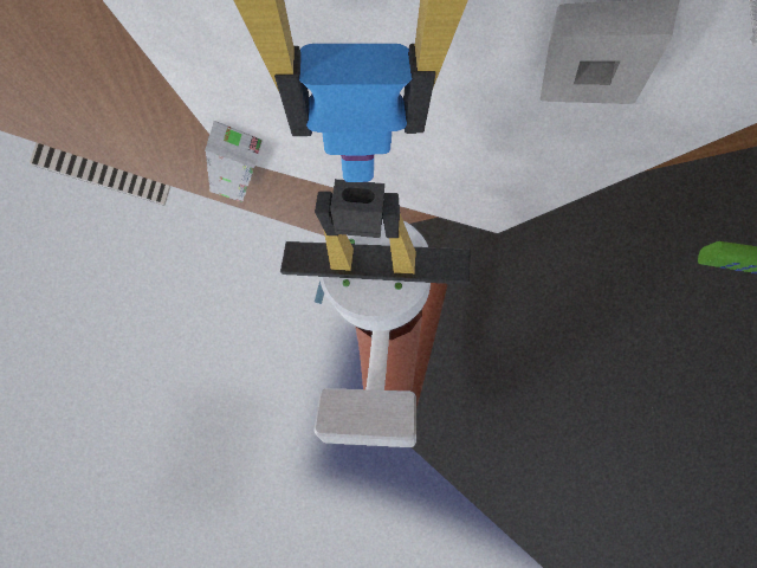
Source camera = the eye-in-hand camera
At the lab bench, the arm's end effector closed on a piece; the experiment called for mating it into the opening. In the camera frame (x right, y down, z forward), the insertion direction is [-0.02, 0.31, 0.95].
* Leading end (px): (358, 176)
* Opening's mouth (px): (358, 195)
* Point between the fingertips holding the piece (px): (357, 121)
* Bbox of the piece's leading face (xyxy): [343, 171, 372, 182]
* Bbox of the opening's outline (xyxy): [341, 187, 374, 203]
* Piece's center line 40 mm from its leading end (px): (356, 90)
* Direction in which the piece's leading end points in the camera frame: [-0.03, 0.40, 0.91]
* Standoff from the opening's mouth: 12.2 mm
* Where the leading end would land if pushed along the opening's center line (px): (359, 193)
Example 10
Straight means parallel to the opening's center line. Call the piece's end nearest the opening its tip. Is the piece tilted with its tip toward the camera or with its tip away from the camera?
It's tilted 6° with its tip toward the camera.
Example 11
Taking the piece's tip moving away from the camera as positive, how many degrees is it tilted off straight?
-6°
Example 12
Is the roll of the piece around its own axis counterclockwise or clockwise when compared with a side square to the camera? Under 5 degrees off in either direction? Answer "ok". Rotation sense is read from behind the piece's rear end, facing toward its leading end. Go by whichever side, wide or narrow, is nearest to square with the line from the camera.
ok
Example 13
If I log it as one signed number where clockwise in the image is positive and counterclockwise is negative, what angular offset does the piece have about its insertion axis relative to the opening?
-8°
